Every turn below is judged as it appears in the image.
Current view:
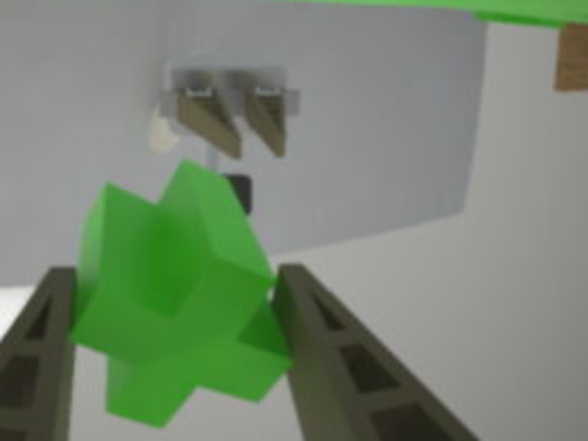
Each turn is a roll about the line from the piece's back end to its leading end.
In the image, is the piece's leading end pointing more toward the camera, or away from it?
away
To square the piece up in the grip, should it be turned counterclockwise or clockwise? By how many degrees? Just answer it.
26° counterclockwise
